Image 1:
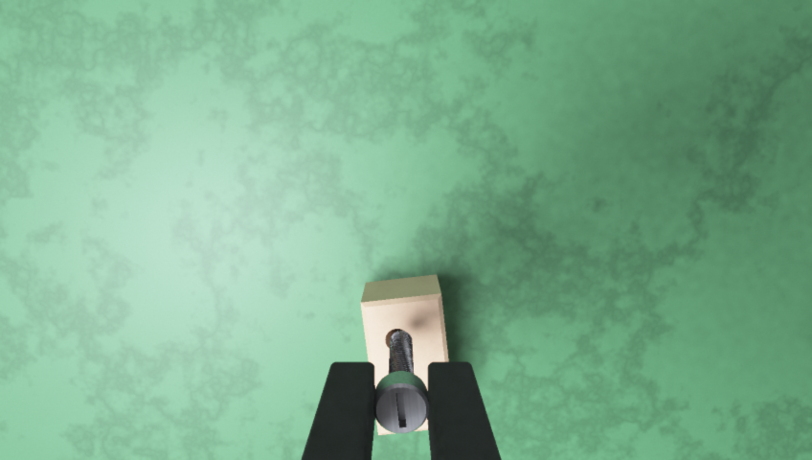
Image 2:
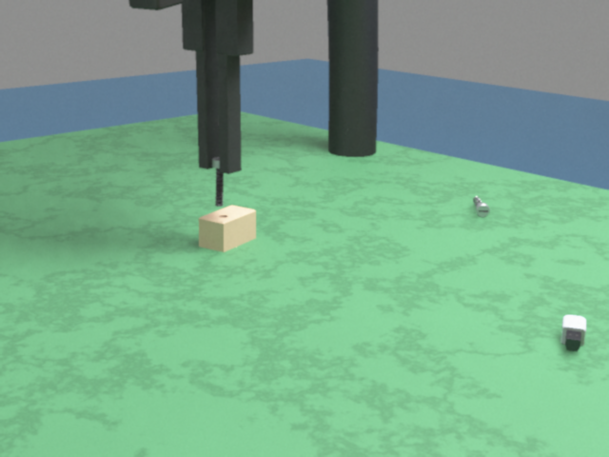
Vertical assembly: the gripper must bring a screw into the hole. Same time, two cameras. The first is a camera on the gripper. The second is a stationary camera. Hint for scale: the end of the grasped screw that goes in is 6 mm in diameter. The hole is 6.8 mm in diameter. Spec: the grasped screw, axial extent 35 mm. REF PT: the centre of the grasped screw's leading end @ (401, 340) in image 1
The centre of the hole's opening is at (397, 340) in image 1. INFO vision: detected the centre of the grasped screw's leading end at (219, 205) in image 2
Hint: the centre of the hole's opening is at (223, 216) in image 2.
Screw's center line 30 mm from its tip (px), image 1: (401, 398)
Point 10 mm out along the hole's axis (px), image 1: (396, 353)
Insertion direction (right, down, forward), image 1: [0.00, -0.17, 0.99]
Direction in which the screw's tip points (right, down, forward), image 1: [0.00, -0.21, 0.98]
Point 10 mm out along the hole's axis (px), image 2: (223, 203)
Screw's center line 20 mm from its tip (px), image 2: (219, 178)
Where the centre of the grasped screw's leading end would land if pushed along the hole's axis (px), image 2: (219, 217)
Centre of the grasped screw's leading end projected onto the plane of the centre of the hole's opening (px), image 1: (401, 329)

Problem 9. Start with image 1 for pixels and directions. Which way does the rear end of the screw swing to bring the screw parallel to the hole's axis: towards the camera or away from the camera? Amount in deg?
Towards, 3°

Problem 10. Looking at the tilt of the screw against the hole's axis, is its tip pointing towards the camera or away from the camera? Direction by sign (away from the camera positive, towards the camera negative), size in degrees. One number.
-3

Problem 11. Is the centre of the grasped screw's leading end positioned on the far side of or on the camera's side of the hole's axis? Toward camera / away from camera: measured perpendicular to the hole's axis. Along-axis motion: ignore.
Camera's side

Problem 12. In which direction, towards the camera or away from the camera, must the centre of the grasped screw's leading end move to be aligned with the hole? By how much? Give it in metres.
Away, 0.003 m

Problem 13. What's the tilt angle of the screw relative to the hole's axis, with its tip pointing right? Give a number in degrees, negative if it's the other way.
0

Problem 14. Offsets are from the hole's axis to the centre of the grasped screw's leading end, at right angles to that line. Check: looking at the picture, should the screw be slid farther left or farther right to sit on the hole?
Farther left
